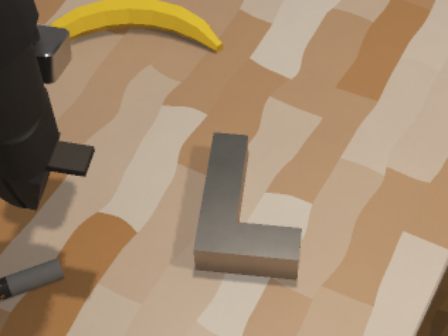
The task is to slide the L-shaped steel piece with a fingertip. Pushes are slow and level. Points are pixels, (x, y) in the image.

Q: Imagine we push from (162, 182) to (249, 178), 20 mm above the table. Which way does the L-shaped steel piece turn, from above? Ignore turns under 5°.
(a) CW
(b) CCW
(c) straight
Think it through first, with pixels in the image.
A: In the image, it goes mostly right.
The center of mass is at (235, 216).
The push's line passes above the center of mass.
Pushing right, above the center of mass, turns it clockwise.
Answer: a
